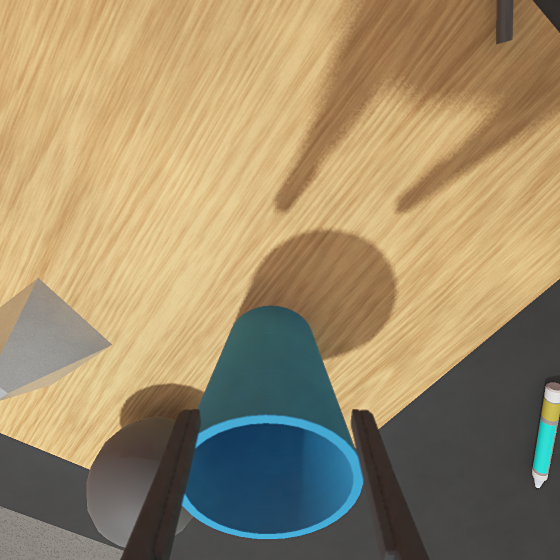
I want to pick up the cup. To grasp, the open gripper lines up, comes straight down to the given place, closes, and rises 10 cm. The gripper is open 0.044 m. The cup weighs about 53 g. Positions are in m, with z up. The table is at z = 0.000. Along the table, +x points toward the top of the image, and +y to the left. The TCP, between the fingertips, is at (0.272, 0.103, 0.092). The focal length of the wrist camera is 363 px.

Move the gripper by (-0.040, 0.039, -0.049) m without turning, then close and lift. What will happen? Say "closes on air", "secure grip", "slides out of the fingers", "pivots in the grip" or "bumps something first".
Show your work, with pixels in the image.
Open fingertips: (145, 396) and (240, 396)
Their height above the table: 0.044 m
Way in: clear.
The fingers overlap it by 0.042 m from their tips.
Width at the pads: 0.008 m
Once gripped, the pads press on it about 10° from head-on.
Weight: about 53 g
Center of mass: (269, 394), 0.030 m horizontally from the middle of where it's gripped
The pads can hold that.
Answer: secure grip

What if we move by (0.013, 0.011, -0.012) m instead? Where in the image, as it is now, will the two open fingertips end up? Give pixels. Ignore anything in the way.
(168, 354) and (311, 355)

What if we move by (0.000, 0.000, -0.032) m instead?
(217, 347) and (335, 347)
